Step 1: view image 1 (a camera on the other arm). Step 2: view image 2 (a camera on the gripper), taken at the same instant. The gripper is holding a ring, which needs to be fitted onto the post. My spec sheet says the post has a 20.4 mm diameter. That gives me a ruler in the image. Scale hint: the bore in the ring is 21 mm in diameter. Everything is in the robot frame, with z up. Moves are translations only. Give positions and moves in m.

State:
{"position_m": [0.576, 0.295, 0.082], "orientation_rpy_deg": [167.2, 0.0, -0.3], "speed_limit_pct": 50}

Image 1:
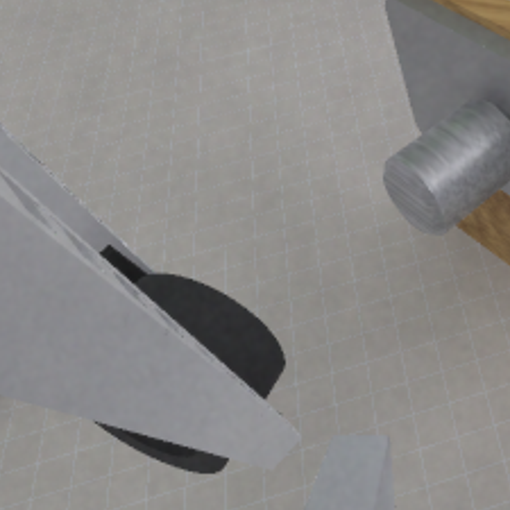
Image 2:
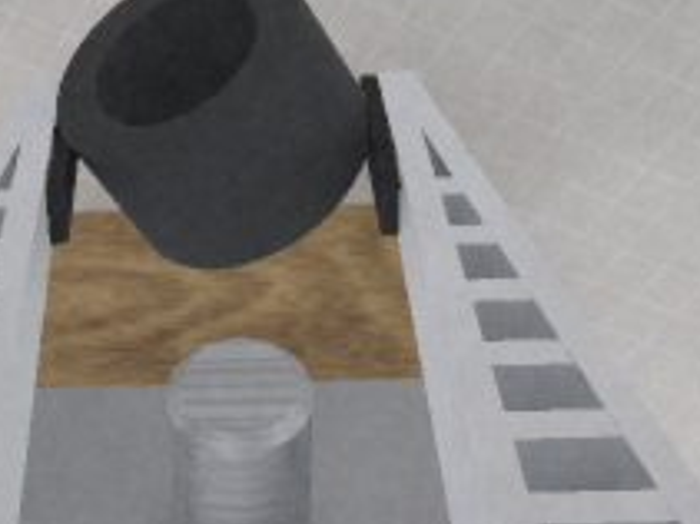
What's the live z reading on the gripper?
0.082 m
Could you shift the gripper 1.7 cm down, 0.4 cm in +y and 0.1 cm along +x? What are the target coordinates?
[0.577, 0.299, 0.065]
